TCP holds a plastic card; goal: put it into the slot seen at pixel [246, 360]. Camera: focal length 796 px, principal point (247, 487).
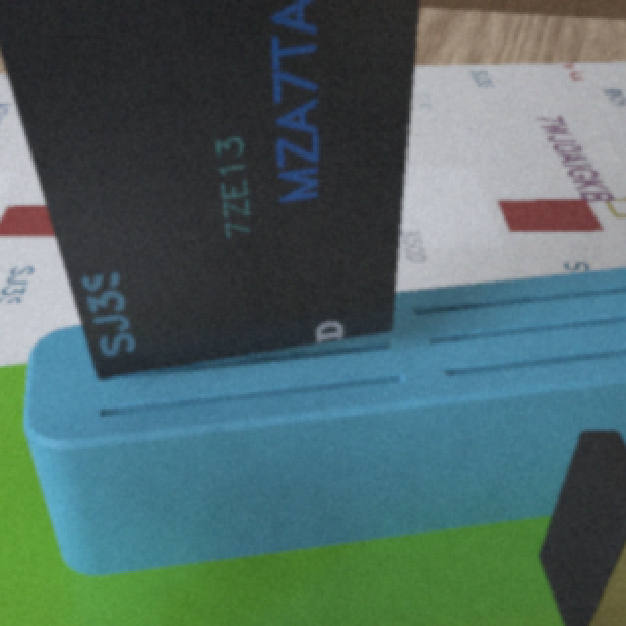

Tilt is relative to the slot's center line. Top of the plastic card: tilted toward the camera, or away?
Toward
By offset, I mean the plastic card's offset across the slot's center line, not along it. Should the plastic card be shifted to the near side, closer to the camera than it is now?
No
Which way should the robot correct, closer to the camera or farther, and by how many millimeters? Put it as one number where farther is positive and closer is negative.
+5.0 mm
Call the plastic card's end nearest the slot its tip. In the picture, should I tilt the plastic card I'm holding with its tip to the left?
Yes
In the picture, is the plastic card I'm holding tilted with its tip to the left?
No
